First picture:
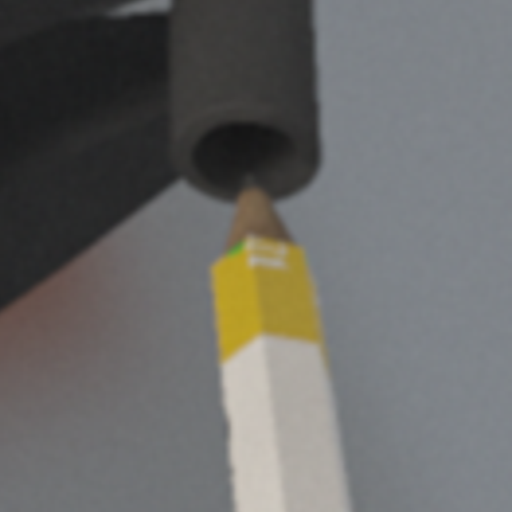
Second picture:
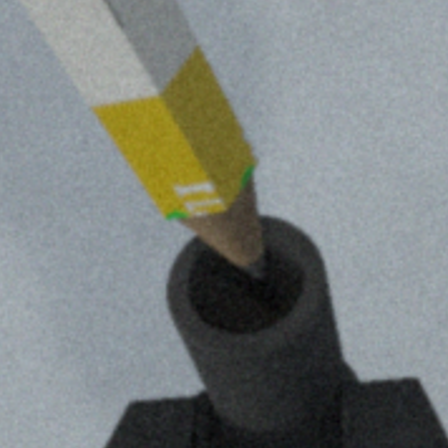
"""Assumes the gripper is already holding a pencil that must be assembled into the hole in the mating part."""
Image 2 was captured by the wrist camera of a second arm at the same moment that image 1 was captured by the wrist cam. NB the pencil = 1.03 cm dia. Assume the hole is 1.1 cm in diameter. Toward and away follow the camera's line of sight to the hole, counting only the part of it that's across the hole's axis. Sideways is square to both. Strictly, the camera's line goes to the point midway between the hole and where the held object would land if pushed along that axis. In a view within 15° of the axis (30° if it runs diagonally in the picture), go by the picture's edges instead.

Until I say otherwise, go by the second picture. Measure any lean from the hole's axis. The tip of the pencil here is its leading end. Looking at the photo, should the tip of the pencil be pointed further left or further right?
It should be pointed further left.
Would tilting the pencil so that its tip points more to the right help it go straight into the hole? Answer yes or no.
no
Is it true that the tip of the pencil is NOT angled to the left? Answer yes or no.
yes
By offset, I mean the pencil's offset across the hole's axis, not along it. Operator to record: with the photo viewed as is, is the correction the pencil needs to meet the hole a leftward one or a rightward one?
Leftward
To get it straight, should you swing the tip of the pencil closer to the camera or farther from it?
farther
